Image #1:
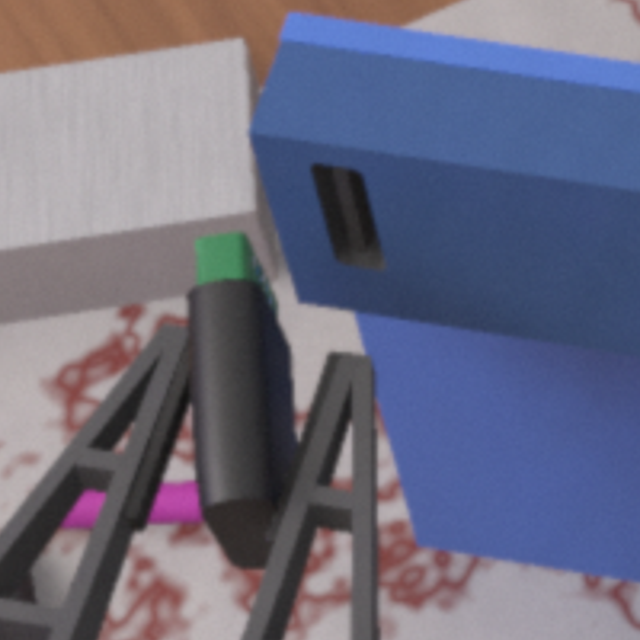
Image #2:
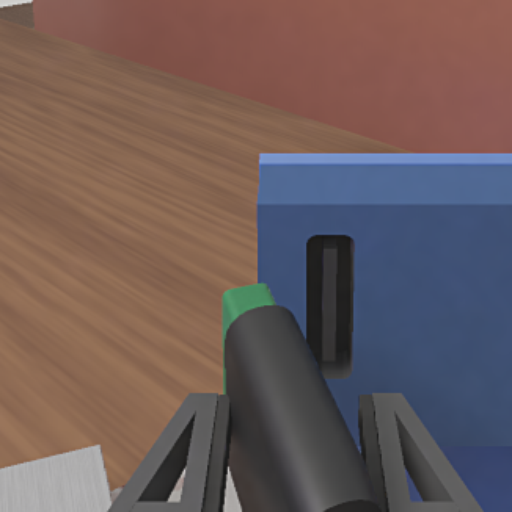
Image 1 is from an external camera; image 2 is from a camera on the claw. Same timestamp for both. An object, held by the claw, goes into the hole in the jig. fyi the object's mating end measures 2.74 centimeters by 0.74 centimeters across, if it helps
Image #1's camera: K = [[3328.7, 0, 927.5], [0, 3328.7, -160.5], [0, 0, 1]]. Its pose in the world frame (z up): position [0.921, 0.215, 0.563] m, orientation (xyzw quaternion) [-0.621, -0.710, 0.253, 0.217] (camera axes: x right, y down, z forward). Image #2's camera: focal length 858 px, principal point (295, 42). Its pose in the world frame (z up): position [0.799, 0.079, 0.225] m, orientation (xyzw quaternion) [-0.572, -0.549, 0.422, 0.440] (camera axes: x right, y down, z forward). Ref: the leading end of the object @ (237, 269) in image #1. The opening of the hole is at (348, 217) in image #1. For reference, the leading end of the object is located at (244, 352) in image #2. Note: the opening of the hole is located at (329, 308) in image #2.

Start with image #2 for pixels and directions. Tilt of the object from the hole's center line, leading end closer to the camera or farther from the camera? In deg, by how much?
closer, 9 deg
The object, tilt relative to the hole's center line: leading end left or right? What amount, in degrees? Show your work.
Leading end at (244, 352)
20 mm back along its center line: (283, 453)
If it were straight, that would be at (236, 440)
The difference has a component of 46.4 px right
At about 7.19 px/mm, that's 46.4 / 7.19 = 6.5 mm
Its tail end leans asin(6.5 / 20) = 19° that way, so its leading end points left
Final answer: left, 19 deg
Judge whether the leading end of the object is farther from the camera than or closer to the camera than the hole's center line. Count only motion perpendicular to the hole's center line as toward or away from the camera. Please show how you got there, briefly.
Image #2: leading end at (244, 352), hole at (329, 308)
Image #1: leading end at (237, 269), hole at (348, 217)
Let g be the gap along the axis, d the offset away from image #2's camera, and s the offset to the right in image #2
s ≈ -14.0 mm
In image #2 it looks 5.9 mm out along the axis: 0.53 g + 0.84 d + 0.07 s = 5.9
In image #1 it looks 12.1 mm out along the axis: 0.87 g + 0.47 d - 0.14 s = 12.1
Solving: g = 11.0 mm, d = 1.3 mm
Final answer: farther
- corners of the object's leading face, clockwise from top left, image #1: (193, 237), (245, 229), (279, 301), (229, 308)
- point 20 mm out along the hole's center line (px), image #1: (309, 333)
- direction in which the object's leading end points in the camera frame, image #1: [-0.15, -0.86, 0.49]
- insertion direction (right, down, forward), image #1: [0.18, -0.77, 0.62]
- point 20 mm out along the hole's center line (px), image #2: (334, 383)
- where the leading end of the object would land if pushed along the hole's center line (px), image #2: (248, 314)
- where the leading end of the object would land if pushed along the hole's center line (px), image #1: (259, 208)
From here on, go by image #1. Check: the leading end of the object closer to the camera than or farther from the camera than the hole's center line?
farther
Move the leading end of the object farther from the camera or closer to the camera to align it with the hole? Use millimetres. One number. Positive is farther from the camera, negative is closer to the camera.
-5.6
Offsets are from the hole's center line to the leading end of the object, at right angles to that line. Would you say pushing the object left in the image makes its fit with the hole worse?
Yes
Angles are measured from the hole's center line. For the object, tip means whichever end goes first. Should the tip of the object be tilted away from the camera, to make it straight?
Yes
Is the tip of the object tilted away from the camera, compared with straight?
No
